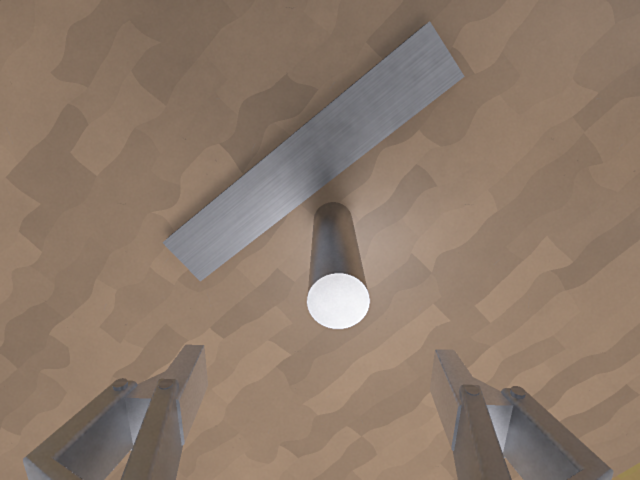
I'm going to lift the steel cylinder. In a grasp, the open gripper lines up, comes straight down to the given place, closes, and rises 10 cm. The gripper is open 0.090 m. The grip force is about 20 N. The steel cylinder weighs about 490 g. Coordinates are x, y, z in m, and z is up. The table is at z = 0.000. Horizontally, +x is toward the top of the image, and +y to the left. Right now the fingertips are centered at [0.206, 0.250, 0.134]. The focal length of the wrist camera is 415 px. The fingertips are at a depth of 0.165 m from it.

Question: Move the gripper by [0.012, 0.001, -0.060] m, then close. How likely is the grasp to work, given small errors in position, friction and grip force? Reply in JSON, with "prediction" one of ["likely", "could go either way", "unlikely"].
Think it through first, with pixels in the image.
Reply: Open fingertips: [233, 274] and [405, 278]
Their height above the table: 0.073 m
Way in: clear.
The fingers overlap it by 0.041 m from their tips.
Width at the pads: 0.030 m
Once gripped, the pads press on it head-on.
Weight: about 490 g
Center of mass: [335, 251], 0.007 m horizontally from the middle of where it's gripped
The pads can hold that.
Answer: {"prediction": "likely"}

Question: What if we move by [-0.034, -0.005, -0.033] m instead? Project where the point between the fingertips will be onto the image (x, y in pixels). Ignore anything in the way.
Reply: [330, 383]
